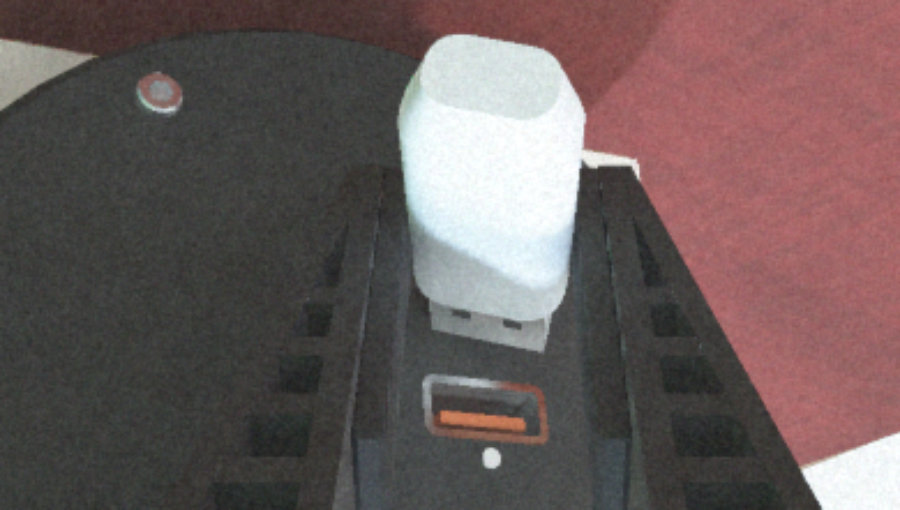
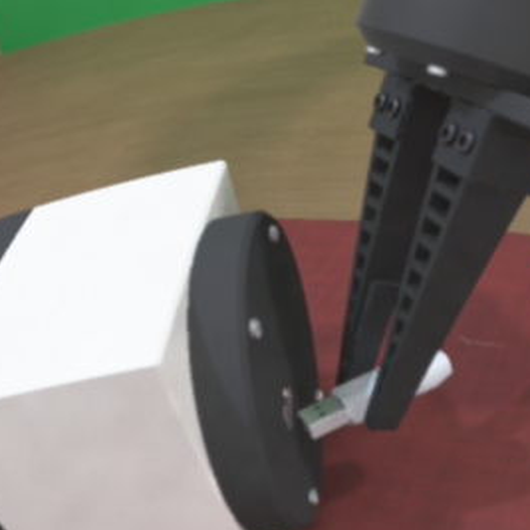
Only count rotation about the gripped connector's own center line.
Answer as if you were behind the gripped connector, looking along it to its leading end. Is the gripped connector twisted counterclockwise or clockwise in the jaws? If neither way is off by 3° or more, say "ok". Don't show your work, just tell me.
clockwise
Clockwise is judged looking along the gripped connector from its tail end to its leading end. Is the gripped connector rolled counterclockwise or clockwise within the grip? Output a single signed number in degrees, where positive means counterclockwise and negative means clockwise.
-13
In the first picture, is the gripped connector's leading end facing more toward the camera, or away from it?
away
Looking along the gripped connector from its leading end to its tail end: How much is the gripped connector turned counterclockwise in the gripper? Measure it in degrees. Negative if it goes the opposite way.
13
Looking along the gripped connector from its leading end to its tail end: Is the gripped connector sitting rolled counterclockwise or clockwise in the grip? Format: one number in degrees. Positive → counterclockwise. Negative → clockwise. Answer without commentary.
13
